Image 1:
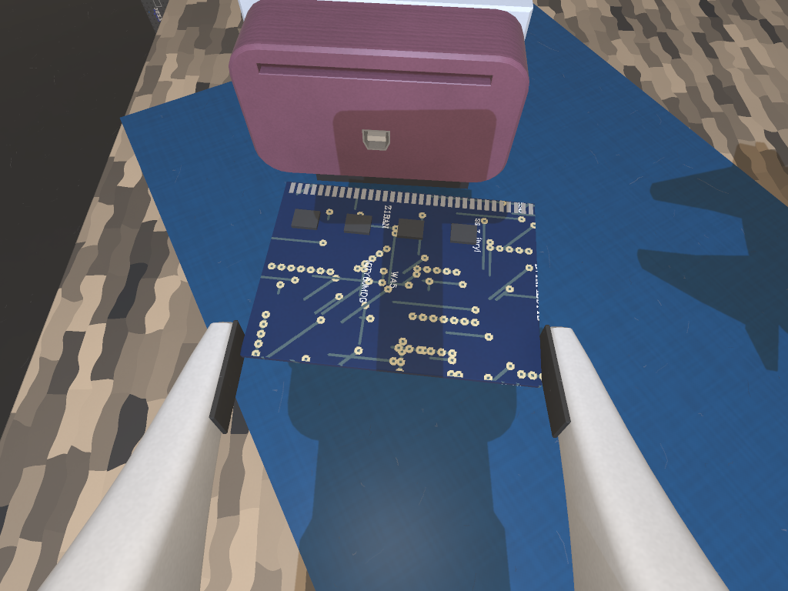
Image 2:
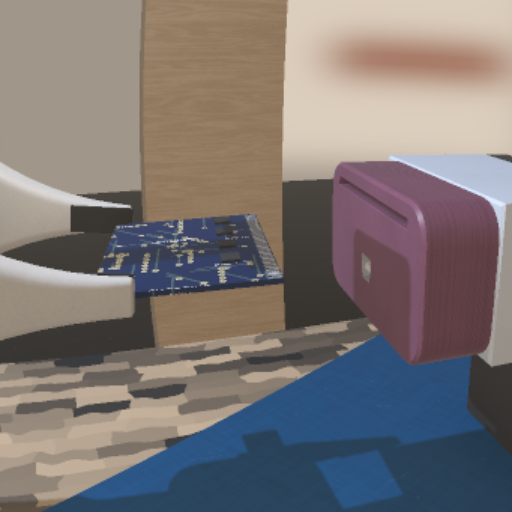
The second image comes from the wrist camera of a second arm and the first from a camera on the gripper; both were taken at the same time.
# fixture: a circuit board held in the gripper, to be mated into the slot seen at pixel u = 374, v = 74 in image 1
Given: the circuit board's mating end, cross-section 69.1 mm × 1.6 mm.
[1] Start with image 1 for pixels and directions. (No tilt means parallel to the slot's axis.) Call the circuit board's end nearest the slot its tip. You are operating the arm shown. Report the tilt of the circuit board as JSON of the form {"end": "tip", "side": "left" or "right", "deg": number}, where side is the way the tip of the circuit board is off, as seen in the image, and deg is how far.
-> {"end": "tip", "side": "right", "deg": 2}

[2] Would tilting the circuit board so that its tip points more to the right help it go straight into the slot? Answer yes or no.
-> no

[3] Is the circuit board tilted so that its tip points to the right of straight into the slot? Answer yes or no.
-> yes

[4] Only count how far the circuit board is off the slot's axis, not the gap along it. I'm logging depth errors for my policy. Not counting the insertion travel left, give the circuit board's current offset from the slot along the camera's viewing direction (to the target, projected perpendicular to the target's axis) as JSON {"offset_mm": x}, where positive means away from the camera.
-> {"offset_mm": 8.5}

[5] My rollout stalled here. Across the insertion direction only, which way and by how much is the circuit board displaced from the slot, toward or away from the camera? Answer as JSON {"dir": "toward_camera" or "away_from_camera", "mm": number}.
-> {"dir": "away_from_camera", "mm": 8.5}

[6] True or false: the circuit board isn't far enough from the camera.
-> False

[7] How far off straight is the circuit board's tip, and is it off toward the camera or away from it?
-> 2°, toward the camera

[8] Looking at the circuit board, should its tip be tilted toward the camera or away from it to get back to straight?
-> away

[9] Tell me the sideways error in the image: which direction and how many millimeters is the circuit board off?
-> Right, 13.5 mm

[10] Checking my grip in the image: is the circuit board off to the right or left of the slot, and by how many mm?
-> Right, 13.5 mm

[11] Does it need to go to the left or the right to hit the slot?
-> left
